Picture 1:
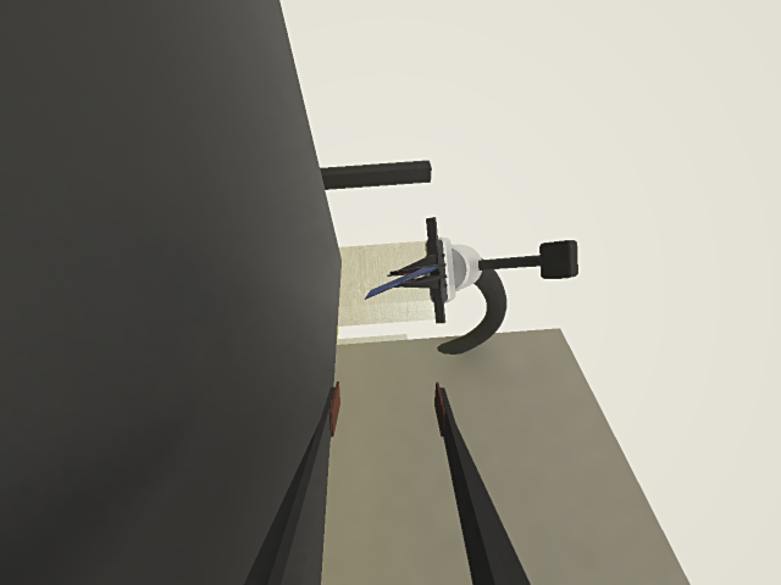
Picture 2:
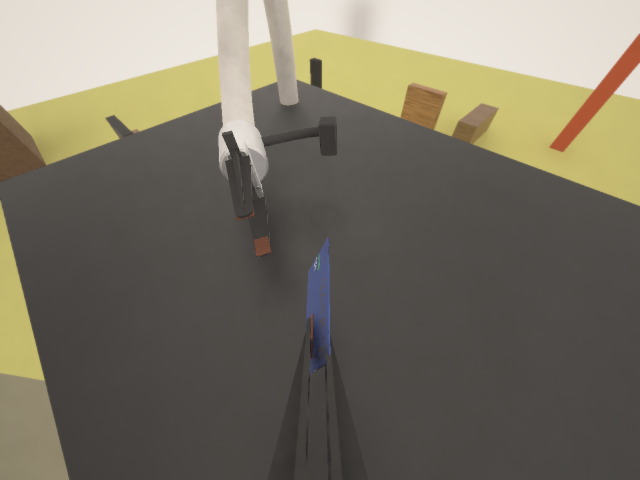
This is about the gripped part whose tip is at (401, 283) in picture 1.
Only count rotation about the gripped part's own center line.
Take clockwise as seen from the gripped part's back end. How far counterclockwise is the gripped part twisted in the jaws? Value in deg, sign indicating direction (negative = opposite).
-17
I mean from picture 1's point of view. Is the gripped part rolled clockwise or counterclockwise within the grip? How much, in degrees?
Counterclockwise, 17 deg
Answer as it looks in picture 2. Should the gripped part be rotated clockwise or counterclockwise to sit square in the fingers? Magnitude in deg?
Counterclockwise, 17 deg
